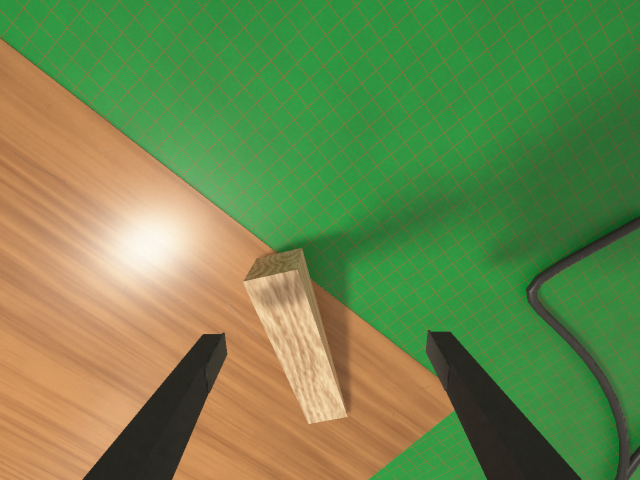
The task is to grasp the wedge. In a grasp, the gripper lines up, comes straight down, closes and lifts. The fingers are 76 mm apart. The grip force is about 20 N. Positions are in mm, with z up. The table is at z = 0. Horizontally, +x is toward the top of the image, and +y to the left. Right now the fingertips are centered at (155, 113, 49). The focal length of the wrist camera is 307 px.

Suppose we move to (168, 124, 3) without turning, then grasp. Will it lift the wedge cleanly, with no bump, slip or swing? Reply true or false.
true

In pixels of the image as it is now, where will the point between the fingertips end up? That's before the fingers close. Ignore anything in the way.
(303, 263)

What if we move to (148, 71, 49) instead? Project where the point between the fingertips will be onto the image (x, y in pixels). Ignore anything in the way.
(433, 358)

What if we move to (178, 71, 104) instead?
(555, 419)
